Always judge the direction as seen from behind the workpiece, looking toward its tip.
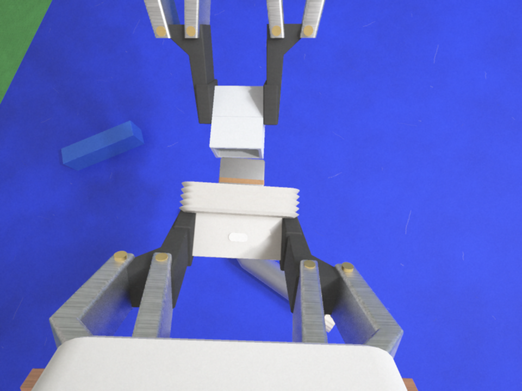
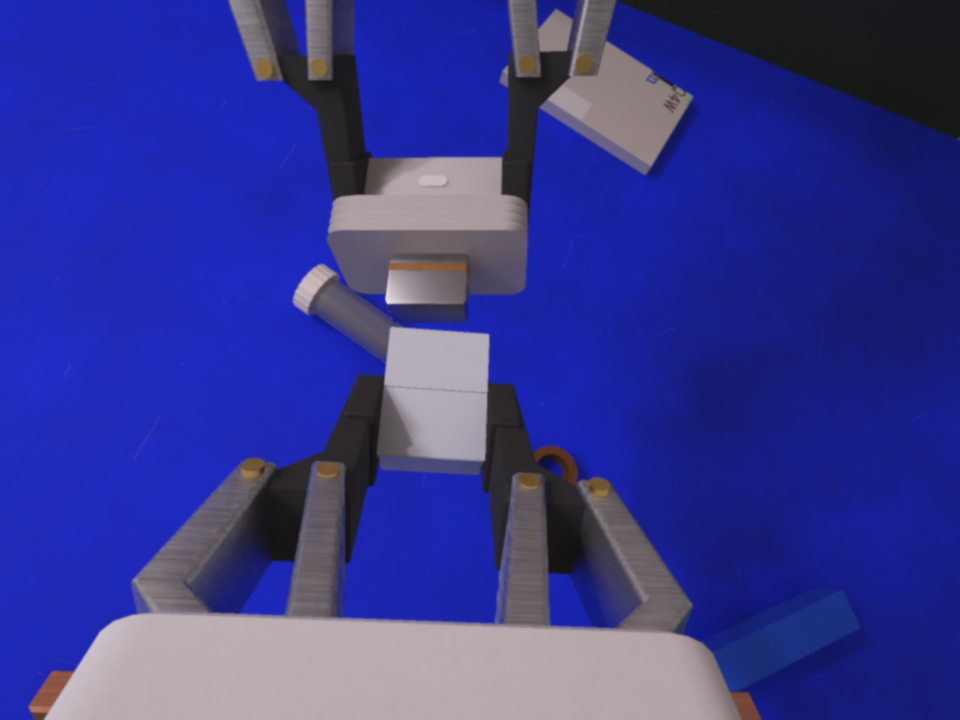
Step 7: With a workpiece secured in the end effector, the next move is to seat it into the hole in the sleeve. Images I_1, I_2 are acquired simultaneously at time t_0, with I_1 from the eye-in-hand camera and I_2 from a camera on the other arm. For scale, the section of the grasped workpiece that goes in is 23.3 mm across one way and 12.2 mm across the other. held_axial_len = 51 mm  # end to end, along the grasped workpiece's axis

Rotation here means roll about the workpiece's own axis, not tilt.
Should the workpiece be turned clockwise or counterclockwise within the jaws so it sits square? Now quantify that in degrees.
0°
